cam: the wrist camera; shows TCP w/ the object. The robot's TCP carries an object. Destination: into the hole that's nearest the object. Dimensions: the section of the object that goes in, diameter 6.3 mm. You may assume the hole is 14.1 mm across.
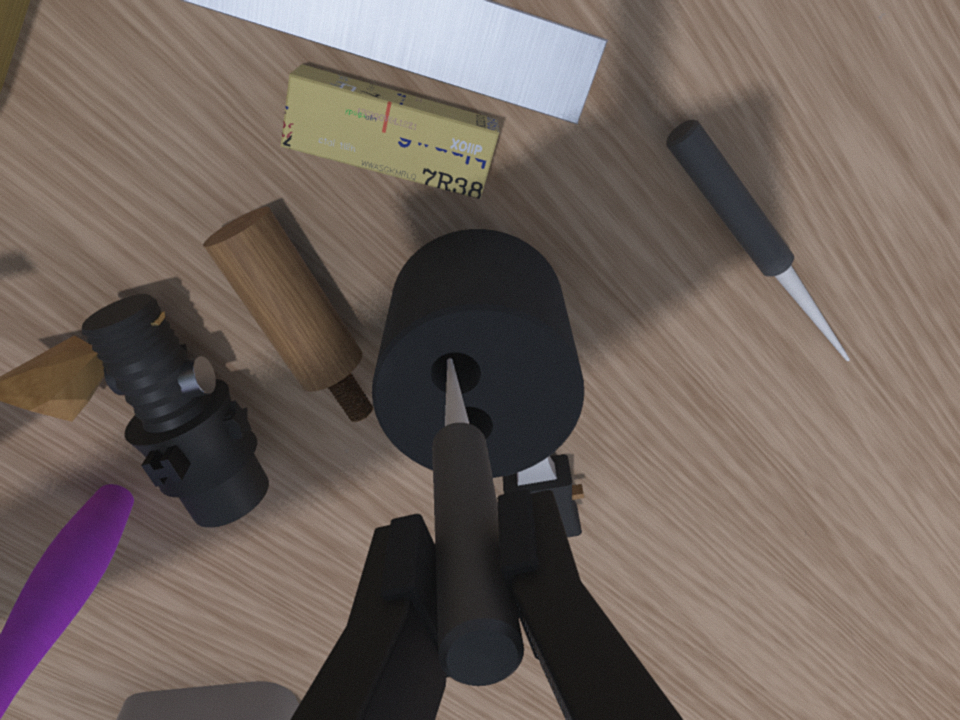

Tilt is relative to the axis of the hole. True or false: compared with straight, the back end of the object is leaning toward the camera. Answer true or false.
true
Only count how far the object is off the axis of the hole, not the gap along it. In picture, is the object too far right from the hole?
No
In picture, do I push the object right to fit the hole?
Yes
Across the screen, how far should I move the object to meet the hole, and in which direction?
2 mm to the right
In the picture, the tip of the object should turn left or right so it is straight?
right
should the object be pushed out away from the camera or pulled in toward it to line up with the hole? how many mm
pushed out away from the camera, 4 mm
